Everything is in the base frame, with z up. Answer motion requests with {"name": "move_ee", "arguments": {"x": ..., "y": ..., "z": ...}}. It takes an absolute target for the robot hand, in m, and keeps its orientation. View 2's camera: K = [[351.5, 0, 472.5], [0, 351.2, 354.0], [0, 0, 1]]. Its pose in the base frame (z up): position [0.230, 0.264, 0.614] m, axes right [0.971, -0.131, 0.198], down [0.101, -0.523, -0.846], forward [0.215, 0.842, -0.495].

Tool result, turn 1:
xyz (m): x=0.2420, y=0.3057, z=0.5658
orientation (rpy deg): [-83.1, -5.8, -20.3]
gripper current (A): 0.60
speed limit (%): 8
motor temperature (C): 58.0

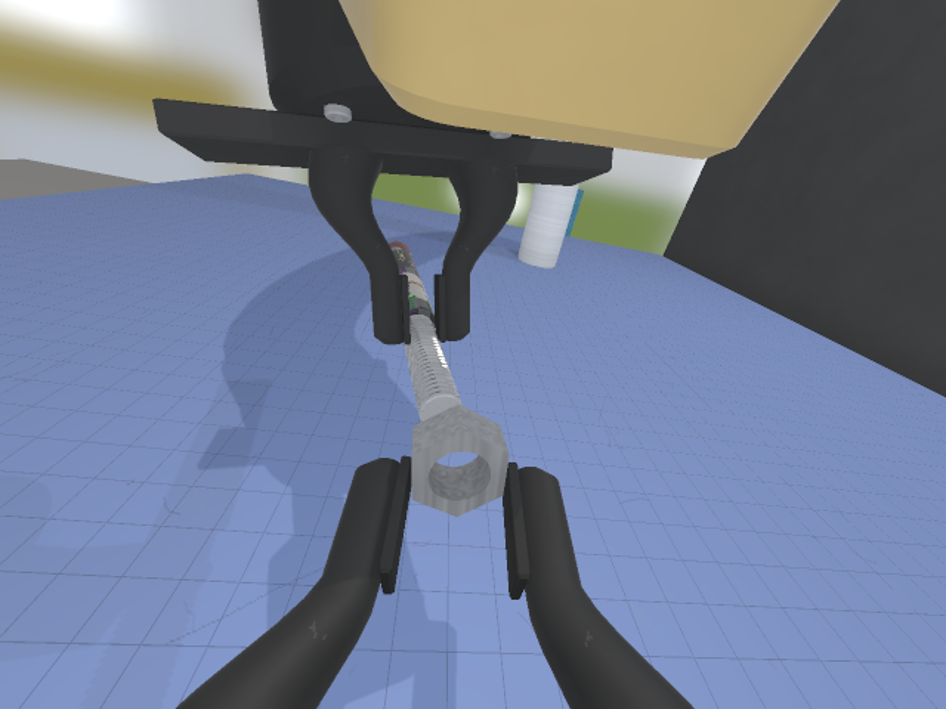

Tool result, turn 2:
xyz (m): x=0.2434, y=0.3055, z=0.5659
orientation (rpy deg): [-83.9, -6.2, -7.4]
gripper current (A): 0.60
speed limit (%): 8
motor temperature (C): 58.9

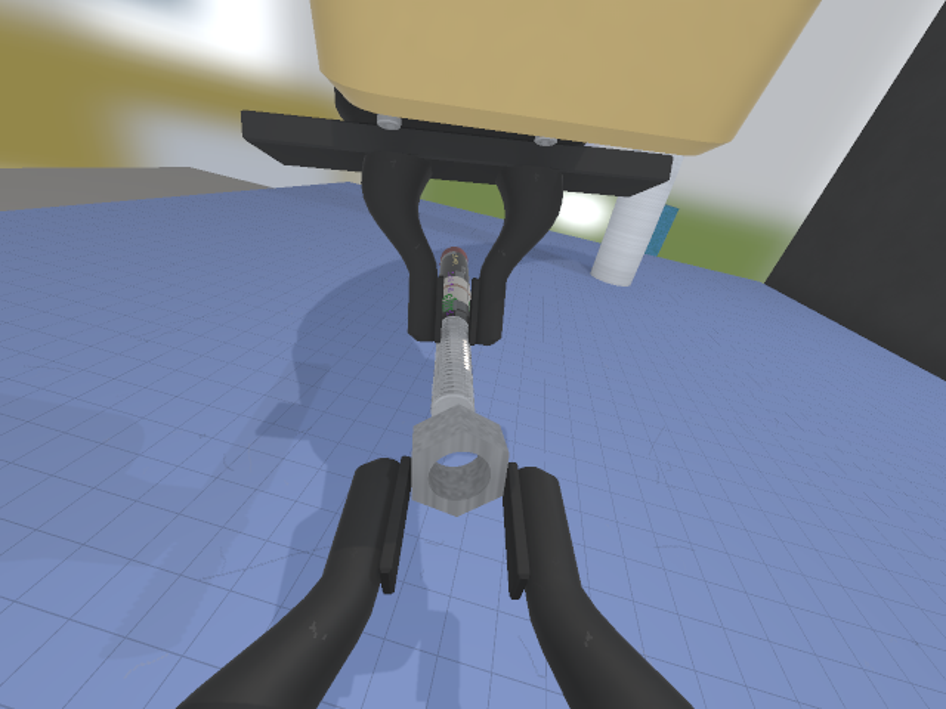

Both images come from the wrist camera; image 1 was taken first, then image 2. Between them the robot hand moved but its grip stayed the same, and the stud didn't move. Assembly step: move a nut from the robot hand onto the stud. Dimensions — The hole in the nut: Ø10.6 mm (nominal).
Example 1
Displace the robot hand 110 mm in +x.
{"name": "move_ee", "arguments": {"x": 0.3534, "y": 0.3055, "z": 0.5659}}
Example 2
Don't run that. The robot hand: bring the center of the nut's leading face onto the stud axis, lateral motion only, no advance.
{"name": "move_ee", "arguments": {"x": 0.2431, "y": 0.3056, "z": 0.5641}}
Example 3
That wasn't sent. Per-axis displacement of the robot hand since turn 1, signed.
x=0.0014, y=-0.0002, z=0.0001
